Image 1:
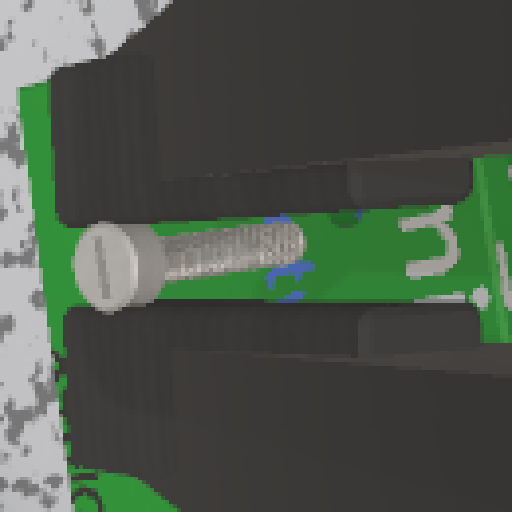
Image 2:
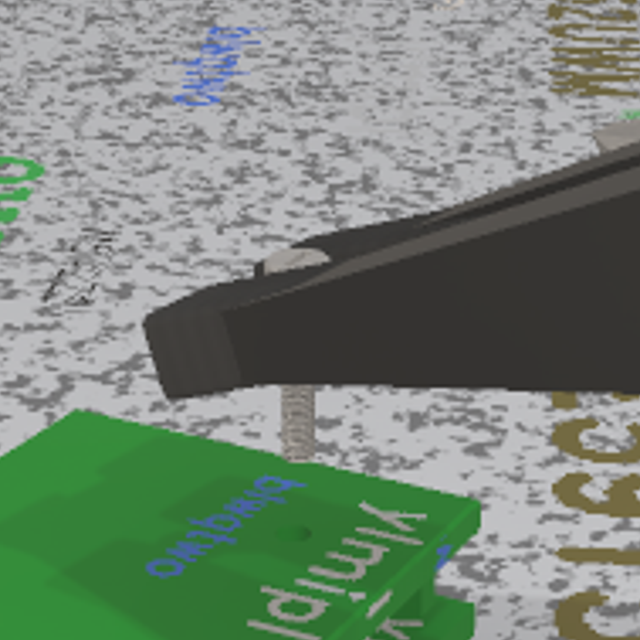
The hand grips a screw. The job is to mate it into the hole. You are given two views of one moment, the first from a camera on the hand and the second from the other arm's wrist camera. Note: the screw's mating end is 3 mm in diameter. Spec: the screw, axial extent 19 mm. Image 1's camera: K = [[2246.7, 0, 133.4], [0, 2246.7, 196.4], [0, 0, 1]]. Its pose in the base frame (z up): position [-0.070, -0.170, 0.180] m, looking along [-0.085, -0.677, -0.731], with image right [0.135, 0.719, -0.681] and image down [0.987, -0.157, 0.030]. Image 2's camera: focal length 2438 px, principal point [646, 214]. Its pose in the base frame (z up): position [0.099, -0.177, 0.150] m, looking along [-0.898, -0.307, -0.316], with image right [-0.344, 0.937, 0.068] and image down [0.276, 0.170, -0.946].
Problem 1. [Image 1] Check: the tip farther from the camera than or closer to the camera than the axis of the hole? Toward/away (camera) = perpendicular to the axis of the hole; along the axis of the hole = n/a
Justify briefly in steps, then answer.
Image 1: tip at [289, 242], hole at [345, 205]
Image 2: tip at [298, 456], hole at [293, 533]
Let g be the gap along the axis, d the offset away from image 1's camera, and s the offset downward in image 1
s ≈ 2.3 mm
In image 1 it looks 4.0 mm out along the axis: 0.61 g + 0.79 d - 0.01 s = 4.0
In image 2 it looks 6.8 mm out along the axis: 0.9 g + 0.24 d - 0.37 s = 6.8
Solving: g = 9.0 mm, d = -1.9 mm
Answer: Closer
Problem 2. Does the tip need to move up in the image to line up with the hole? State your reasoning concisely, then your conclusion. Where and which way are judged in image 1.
Tip at [289, 242], hole at [345, 205]
Gap along the axis ≈ 9.0 mm
Pushed straight in, it lands at [368, 236]
Its miss has a component of 32.4 px down in the image
Scale that way ≈ 13.82 px/mm
Offset = 32.4 / 13.82 = 2.3 mm
Answer: Yes
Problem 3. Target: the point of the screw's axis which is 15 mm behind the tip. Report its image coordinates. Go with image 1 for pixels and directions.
[142, 262]
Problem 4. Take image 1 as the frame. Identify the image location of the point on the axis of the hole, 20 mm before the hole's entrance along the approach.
[160, 215]
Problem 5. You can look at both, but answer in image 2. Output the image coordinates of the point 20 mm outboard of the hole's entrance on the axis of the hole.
[298, 327]
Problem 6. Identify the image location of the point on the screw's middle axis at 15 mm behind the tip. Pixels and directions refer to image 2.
[298, 299]
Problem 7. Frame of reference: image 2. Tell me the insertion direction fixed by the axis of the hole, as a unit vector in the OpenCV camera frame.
[-0.07, 0.95, 0.32]
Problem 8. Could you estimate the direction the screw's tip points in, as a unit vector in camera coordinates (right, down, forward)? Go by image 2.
[-0.05, 0.93, 0.35]
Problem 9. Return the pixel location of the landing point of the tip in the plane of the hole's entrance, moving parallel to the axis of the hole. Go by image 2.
[296, 548]
